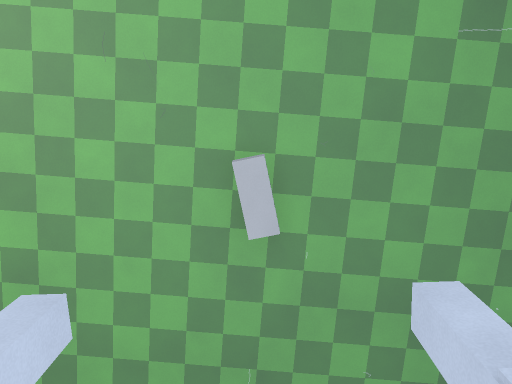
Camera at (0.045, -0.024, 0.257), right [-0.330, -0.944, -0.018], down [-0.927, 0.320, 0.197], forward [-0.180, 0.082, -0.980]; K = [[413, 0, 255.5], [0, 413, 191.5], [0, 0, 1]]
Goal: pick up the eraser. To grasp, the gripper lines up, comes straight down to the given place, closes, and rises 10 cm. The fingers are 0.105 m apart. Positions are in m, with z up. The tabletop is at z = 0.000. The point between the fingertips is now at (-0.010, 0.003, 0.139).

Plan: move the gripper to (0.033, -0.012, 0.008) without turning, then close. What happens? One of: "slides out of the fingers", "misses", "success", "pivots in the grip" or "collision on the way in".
misses

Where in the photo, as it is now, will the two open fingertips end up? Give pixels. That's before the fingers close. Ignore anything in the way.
(163, 138) and (339, 131)
